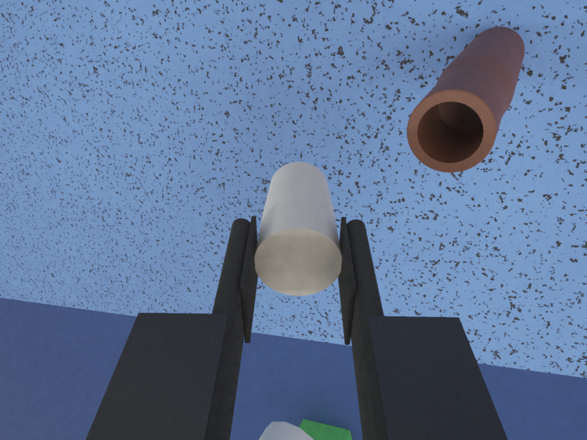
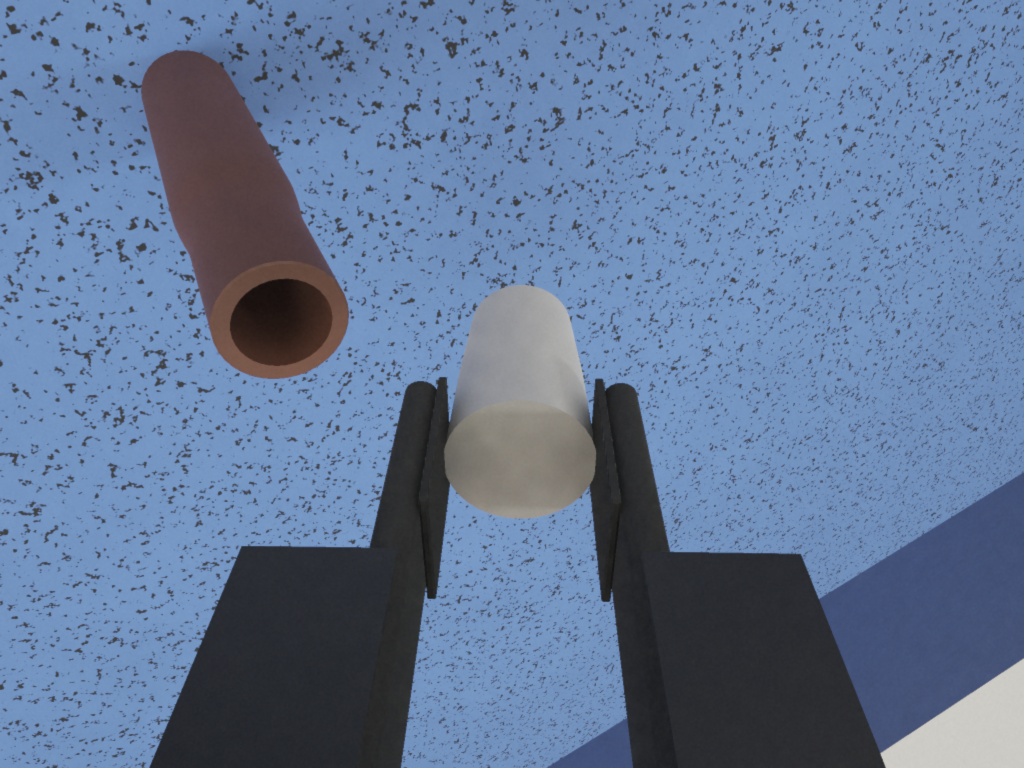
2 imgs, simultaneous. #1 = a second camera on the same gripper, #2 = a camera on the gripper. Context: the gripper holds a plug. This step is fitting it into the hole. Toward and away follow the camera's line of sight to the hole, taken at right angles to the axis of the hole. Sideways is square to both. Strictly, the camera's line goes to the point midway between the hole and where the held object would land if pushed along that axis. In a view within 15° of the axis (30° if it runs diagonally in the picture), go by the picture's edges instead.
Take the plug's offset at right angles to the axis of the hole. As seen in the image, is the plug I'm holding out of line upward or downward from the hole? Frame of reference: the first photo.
downward
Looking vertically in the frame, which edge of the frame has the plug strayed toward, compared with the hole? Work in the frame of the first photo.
The bottom edge
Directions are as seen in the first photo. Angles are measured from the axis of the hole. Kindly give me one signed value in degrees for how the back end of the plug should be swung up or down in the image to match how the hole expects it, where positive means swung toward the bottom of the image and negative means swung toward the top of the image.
-4°
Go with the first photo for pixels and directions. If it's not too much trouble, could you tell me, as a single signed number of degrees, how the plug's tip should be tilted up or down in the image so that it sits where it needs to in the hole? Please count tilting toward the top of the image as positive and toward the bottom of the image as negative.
-4°
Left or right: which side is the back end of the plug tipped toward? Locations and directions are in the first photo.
Right
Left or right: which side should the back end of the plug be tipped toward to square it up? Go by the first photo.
Left
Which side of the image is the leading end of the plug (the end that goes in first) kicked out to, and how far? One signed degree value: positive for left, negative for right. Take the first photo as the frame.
26°
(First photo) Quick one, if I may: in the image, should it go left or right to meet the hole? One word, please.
right
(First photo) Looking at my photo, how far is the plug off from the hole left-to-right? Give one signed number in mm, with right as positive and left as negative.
-31.6 mm
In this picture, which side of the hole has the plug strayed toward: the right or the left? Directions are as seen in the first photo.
It has strayed toward the left.
